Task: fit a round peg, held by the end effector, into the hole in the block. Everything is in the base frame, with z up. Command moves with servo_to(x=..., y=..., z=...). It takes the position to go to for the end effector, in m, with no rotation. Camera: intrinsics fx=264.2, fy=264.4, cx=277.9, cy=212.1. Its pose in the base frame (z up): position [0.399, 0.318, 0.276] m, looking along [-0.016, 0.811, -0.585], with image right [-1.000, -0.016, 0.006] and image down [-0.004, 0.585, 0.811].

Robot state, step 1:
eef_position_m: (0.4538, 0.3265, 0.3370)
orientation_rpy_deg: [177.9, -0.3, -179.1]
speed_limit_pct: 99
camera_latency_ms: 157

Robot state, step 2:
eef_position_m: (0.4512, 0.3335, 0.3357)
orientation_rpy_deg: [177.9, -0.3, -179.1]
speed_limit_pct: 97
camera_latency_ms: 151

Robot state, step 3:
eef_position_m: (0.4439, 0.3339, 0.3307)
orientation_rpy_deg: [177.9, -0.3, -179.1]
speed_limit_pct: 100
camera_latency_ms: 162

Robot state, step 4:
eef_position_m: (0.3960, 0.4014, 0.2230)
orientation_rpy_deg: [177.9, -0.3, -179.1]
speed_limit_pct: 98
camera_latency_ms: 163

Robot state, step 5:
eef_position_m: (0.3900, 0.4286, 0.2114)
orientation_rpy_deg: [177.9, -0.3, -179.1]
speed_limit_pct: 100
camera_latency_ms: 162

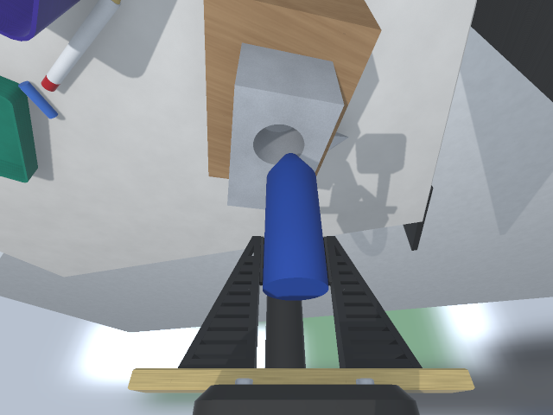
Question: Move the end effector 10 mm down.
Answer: servo_to(x=0.3900, y=0.4286, z=0.2014)
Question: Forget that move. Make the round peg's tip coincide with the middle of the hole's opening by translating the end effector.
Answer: servo_to(x=0.3970, y=0.4285, z=0.1997)
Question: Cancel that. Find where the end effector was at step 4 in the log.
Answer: (0.3960, 0.4014, 0.2230)
